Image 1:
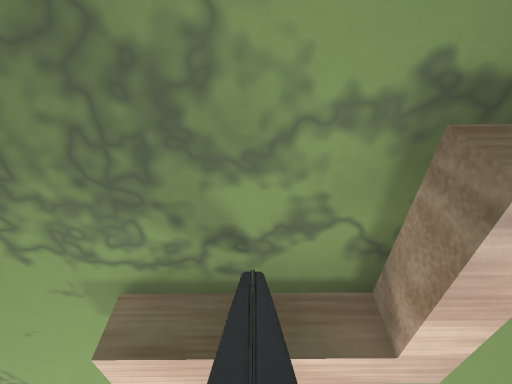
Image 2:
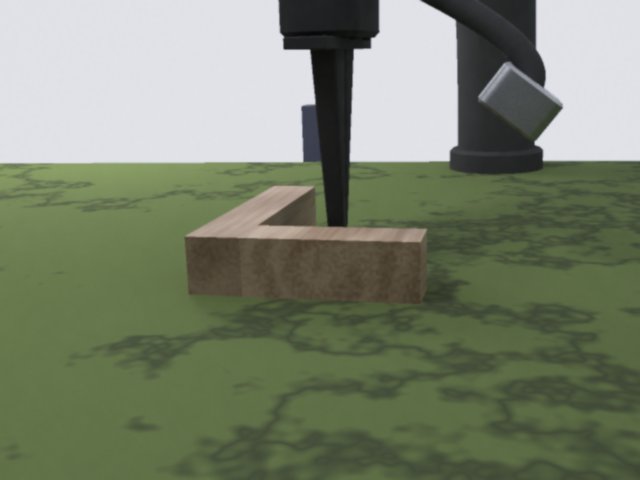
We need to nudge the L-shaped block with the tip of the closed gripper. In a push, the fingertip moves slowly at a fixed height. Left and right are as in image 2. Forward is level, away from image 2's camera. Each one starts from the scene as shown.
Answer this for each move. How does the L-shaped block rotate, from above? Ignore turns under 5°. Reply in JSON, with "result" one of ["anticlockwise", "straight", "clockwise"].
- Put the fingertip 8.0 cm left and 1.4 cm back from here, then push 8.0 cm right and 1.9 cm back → {"result": "straight"}
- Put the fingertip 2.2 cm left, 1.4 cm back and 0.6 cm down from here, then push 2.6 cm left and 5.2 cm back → {"result": "straight"}
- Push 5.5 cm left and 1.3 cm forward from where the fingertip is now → {"result": "anticlockwise"}
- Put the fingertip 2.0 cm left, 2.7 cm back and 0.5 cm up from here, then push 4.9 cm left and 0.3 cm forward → {"result": "straight"}
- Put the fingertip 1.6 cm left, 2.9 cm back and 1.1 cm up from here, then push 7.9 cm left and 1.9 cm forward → {"result": "straight"}
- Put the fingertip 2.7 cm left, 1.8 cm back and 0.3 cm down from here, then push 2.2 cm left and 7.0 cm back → {"result": "straight"}
